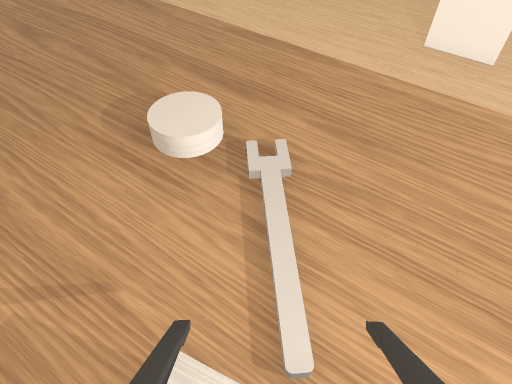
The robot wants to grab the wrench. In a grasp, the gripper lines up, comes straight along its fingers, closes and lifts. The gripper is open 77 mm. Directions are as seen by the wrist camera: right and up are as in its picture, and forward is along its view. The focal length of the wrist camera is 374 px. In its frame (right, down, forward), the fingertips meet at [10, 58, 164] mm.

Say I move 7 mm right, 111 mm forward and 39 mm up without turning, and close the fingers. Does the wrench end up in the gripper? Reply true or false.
true
